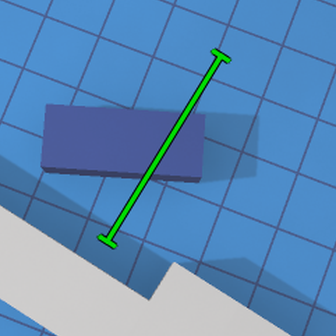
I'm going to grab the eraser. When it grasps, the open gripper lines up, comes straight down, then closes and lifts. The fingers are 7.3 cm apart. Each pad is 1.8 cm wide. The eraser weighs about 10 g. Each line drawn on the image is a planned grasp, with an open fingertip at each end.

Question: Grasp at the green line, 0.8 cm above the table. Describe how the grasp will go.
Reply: It's held firmly, and lifts cleanly.
